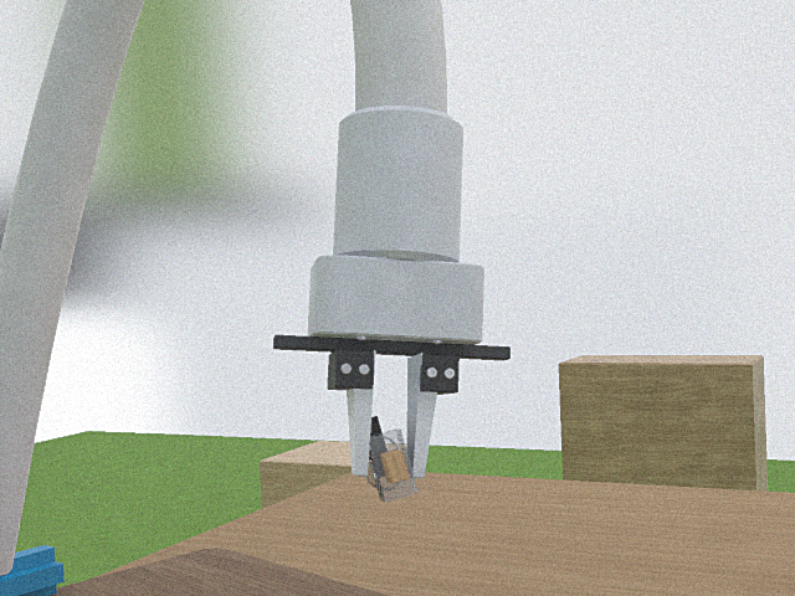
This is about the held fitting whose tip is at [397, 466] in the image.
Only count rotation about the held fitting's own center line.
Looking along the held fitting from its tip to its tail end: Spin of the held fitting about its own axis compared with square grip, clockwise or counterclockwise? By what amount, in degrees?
Counterclockwise, 18°
